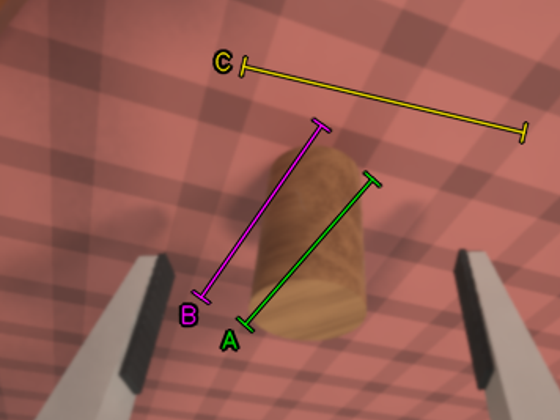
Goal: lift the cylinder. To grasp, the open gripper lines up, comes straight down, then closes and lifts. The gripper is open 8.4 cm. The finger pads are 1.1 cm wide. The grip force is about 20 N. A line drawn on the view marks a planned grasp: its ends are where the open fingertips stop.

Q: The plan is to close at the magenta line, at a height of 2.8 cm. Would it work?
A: No.
